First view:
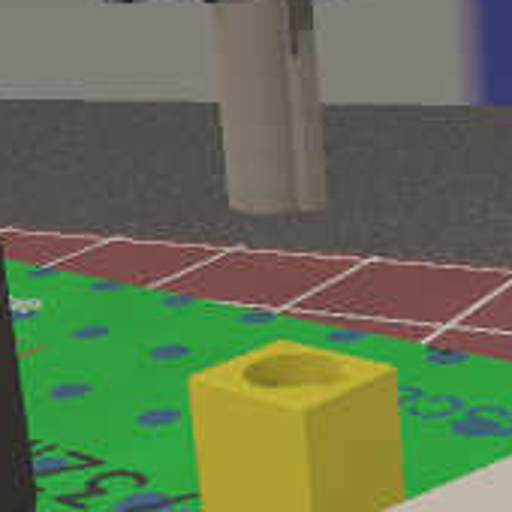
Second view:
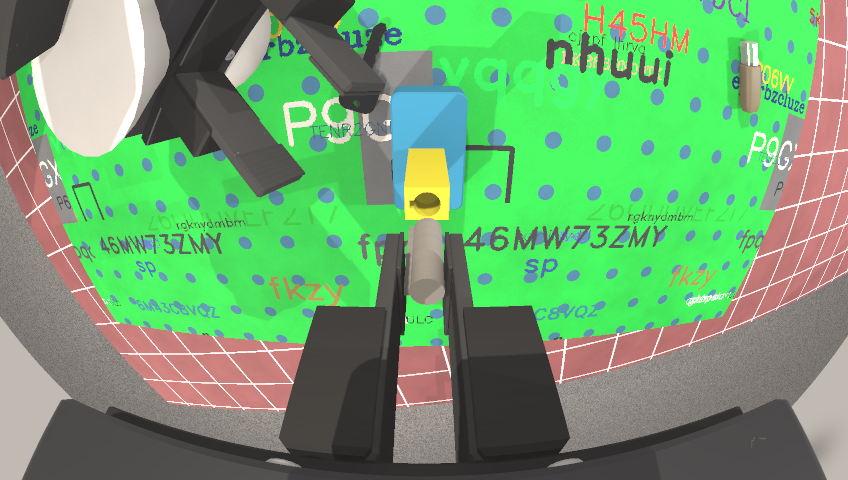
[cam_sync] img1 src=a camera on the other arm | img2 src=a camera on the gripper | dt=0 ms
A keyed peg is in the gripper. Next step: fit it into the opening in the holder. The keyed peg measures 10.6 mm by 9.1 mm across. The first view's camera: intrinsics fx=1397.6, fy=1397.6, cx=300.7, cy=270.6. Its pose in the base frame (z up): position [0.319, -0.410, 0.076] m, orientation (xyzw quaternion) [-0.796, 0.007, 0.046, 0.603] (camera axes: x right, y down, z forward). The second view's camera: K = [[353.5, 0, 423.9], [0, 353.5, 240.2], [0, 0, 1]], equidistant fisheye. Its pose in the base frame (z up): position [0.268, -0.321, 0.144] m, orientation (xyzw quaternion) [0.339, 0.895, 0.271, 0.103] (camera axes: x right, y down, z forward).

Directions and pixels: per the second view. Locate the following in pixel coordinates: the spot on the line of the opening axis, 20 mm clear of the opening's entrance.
(427,233)

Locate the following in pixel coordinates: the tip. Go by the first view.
(274,201)

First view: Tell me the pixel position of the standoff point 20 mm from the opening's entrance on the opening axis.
(274,180)

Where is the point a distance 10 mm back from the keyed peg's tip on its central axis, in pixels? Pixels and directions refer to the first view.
(266,102)

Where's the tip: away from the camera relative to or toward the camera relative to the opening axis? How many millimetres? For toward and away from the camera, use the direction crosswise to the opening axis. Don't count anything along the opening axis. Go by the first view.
0.0 mm

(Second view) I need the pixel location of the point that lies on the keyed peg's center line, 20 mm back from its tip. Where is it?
(427,267)

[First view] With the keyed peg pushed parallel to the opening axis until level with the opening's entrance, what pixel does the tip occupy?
(290,370)

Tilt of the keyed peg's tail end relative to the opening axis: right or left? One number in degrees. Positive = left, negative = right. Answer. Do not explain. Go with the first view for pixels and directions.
-0.5

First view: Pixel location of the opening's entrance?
(291,370)

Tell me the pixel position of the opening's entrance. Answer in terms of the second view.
(427,204)

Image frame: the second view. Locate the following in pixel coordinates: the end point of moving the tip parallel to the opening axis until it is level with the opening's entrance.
(427,204)

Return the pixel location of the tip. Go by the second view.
(427,229)

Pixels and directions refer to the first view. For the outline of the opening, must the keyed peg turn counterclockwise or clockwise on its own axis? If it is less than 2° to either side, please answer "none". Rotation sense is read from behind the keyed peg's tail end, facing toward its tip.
none

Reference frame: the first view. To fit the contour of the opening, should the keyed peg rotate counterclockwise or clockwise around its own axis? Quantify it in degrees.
0.0°

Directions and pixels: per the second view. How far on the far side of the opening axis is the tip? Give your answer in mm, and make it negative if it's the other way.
-0.1

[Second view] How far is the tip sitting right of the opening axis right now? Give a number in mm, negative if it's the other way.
0.1
